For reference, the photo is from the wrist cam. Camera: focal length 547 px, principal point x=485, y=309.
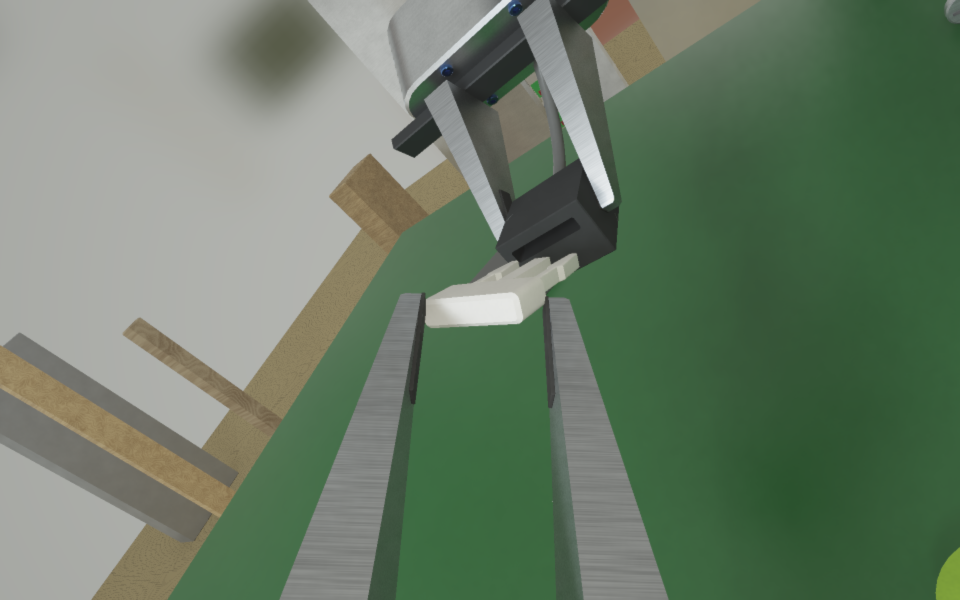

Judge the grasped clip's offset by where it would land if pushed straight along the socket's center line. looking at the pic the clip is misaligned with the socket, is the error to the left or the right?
to the right
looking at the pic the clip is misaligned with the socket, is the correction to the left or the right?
to the left
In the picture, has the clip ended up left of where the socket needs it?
No
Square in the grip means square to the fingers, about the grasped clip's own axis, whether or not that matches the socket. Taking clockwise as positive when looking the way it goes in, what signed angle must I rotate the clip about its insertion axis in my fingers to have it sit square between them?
17°
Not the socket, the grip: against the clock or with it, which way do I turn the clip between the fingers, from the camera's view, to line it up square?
with
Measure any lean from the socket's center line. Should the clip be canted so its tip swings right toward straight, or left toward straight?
Left
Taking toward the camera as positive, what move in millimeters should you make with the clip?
-1.5 mm
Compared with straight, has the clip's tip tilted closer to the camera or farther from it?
Farther from the camera.
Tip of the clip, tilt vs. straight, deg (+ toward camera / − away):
-14°
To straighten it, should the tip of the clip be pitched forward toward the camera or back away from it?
The tip should be pitched forward toward the camera.
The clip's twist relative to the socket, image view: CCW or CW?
CW
